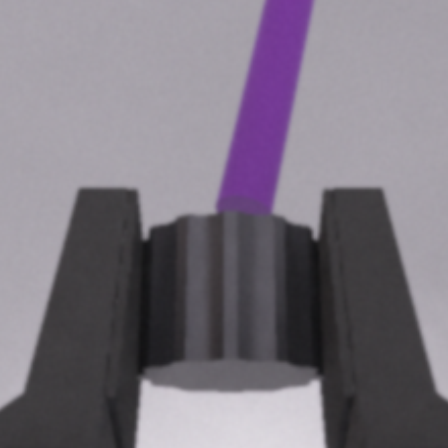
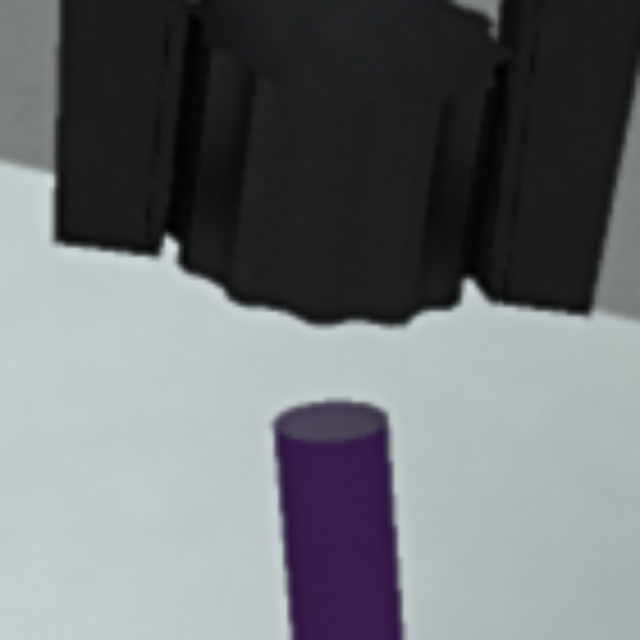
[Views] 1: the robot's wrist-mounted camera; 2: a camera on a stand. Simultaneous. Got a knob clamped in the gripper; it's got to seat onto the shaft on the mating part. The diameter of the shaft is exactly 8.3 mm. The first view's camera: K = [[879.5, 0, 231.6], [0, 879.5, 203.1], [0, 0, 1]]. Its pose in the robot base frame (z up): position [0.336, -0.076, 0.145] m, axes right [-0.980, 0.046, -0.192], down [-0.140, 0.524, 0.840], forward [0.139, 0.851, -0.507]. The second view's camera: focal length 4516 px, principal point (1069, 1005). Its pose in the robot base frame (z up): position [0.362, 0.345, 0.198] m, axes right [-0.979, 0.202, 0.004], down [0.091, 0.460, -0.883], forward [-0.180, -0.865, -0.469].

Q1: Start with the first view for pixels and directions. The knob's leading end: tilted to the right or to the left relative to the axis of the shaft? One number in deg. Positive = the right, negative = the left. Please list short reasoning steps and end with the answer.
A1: Leading end at (230, 242)
10 mm back along its center line: (230, 317)
If it were straight, that would be at (215, 311)
The difference has a component of 16.4 px to the right
At about 8.02 px/mm, that's 16.4 / 8.02 = 2.0 mm
Its rear end leans asin(2.0 / 10) = 12° that way, so its leading end points to the left
Final answer: -12

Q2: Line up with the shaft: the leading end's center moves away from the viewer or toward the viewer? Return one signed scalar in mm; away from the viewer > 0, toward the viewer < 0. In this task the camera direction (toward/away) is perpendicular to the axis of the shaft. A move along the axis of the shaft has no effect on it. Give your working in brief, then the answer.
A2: The first view: leading end at (230, 242), shaft at (243, 211)
The second view: leading end at (320, 250), shaft at (330, 420)
Let g be the gap along the axis, d the offset away from the first view's camera, and s the offset to the right in the first view
s ≈ -0.8 mm
In the first view it looks 4.2 mm out along the axis: 0.86 g + 0.5 d = 4.2
In the second view it looks 12.3 mm out along the axis: 0.94 g - 0.35 d - 0.04 s = 12.3
Solving: g = 9.9 mm, d = -8.6 mm
Final answer: 8.6

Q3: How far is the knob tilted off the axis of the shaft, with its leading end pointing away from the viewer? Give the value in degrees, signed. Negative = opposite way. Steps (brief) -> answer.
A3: If it were straight, the knob would be seen about 62° from end-on
It's seen about 71° from end-on
Its rear end leans 71 - 62 = 9° away from the viewer, so its leading end points toward the viewer
Final answer: -9
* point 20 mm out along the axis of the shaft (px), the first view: (215, 339)
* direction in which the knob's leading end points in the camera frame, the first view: [0.00, -0.93, 0.37]
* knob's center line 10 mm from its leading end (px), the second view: (337, 127)
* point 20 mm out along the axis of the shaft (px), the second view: (310, 152)
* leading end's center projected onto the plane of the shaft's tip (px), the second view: (330, 379)
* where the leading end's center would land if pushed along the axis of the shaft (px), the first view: (244, 178)
